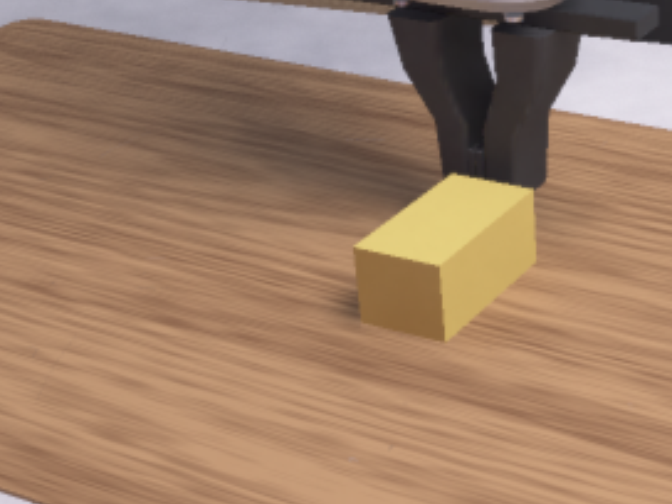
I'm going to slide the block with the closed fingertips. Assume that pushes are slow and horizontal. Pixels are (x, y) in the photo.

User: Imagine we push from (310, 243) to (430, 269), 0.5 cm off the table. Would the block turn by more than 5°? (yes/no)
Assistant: no
